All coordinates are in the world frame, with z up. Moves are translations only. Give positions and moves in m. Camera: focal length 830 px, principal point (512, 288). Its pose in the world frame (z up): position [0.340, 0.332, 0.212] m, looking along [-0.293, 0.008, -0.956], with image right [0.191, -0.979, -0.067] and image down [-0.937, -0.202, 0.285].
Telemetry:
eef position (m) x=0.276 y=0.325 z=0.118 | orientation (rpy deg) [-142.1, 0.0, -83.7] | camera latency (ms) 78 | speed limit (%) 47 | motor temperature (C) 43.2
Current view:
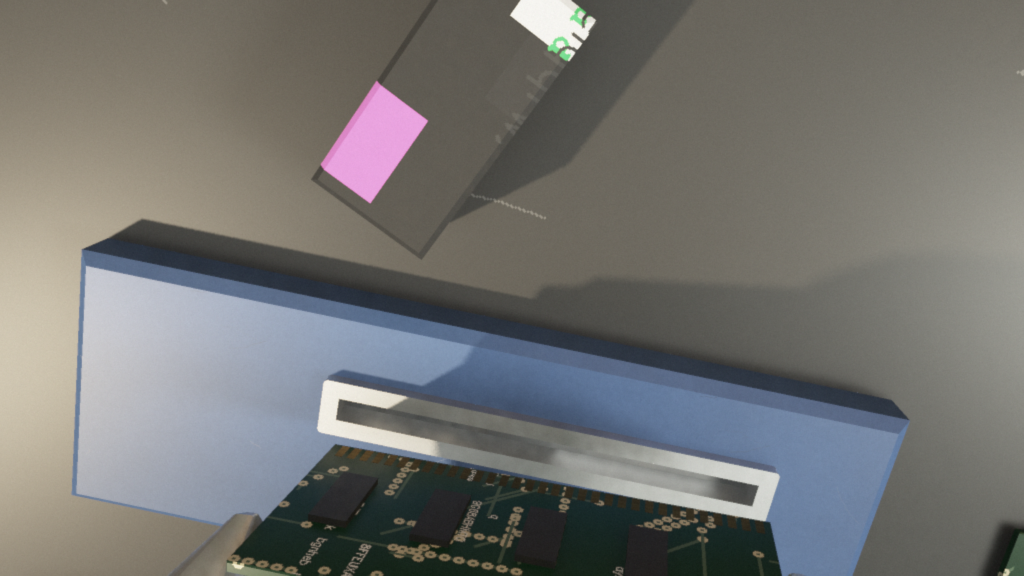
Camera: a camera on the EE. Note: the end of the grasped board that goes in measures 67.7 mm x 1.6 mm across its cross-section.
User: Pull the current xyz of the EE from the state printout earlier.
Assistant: x=0.276 y=0.325 z=0.118
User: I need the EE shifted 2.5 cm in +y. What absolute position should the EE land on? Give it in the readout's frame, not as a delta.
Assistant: x=0.276 y=0.350 z=0.118
